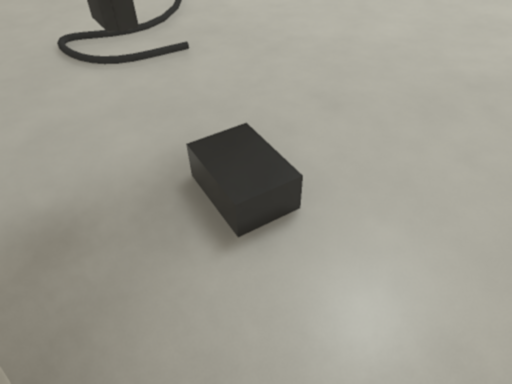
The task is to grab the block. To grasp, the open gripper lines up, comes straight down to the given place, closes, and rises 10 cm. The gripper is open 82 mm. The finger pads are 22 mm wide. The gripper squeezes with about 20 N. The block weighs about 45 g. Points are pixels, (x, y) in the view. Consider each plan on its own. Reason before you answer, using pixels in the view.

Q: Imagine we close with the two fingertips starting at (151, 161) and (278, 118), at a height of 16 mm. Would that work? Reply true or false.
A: Way in: clear.
The fingers overlap it by 7 mm from their tips.
Width at the pads: 38 mm
Once gripped, the pads press on it head-on.
Weight: about 45 g
Center of mass: (242, 175), 26 mm horizontally from the middle of where it's gripped
The pads can hold that.
Answer: true

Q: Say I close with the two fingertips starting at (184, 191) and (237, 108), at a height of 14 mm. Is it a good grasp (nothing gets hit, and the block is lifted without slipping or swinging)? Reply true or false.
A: Way in: clear.
The fingers overlap it by 9 mm from their tips.
They meet a corner or a slope.
That's too steep for friction to hold.
Answer: false
